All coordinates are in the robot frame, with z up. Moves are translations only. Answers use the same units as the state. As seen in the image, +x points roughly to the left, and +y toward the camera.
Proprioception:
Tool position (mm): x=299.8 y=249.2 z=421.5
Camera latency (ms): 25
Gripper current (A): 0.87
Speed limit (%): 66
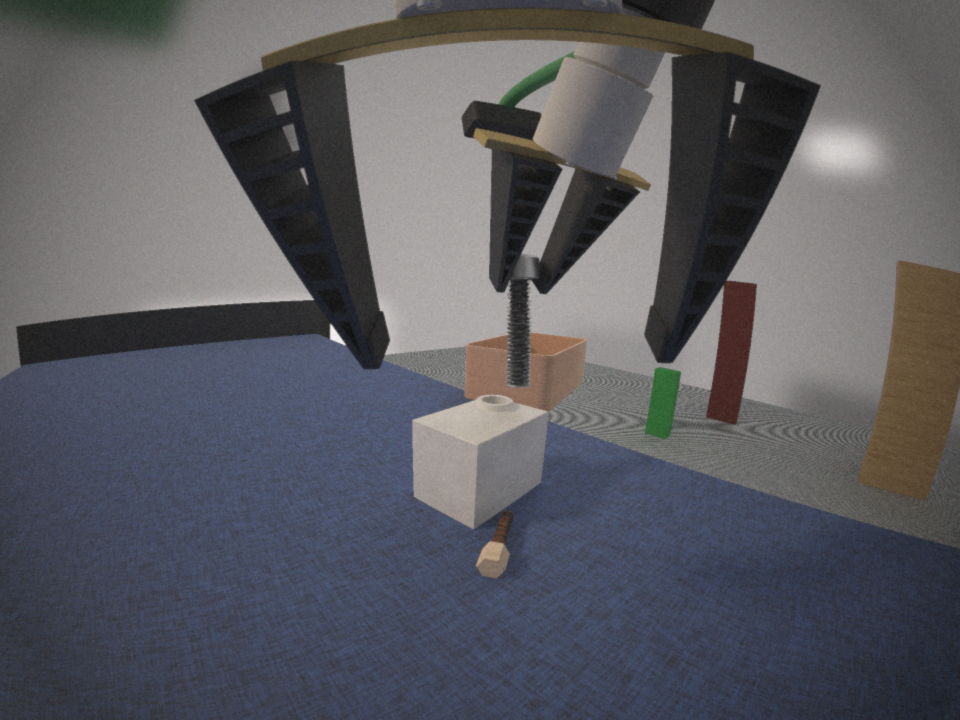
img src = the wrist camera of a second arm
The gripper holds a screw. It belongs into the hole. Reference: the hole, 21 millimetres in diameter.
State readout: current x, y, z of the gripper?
x=299.8 y=249.2 z=421.5
